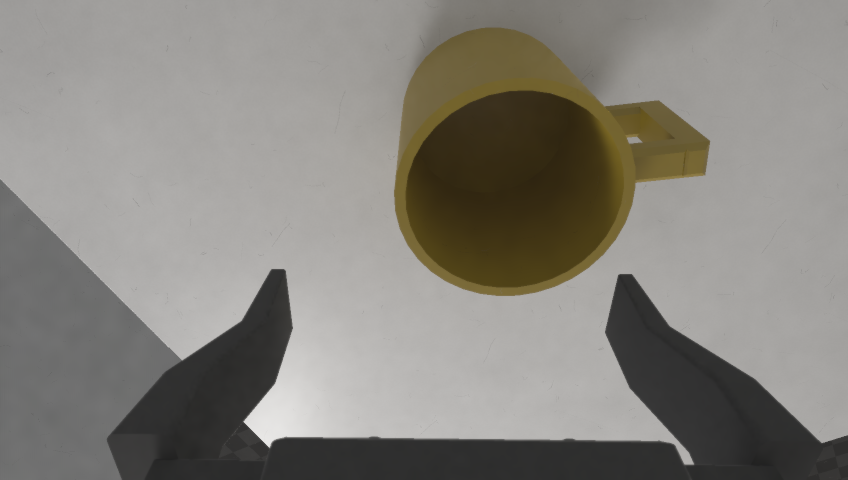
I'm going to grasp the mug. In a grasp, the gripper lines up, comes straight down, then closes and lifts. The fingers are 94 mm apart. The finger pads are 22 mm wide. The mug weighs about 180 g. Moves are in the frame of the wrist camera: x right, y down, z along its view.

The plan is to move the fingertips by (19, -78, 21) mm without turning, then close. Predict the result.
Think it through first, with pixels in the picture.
Open fingertips: (362, 57) and (646, 62)
Their height above the table: 45 mm
Way in: clear.
The fingers overlap it by 34 mm from their tips.
They meet a corner or a slope.
That's too steep for friction to hold.
Answer: It slips out as the fingers close.

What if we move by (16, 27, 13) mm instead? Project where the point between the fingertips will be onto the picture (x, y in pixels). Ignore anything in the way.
(500, 381)

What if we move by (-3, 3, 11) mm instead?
(441, 309)
